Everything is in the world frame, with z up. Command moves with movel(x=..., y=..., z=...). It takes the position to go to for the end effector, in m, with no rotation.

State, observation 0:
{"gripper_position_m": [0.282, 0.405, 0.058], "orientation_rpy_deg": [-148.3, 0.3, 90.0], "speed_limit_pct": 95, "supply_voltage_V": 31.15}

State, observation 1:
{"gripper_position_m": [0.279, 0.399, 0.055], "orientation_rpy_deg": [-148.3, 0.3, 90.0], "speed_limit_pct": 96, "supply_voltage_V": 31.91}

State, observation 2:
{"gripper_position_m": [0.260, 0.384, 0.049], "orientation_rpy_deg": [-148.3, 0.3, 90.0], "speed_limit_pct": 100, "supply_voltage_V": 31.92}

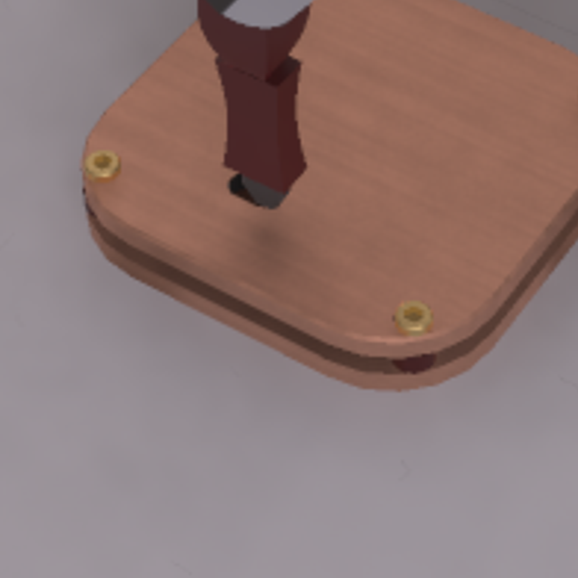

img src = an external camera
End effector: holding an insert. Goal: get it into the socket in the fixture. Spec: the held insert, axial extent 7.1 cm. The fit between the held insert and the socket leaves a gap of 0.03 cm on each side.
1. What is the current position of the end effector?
[0.260, 0.384, 0.049]
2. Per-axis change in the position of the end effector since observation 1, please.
[-0.019, -0.015, -0.006]
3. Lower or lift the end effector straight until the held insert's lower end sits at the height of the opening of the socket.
movel(x=0.260, y=0.384, z=0.047)
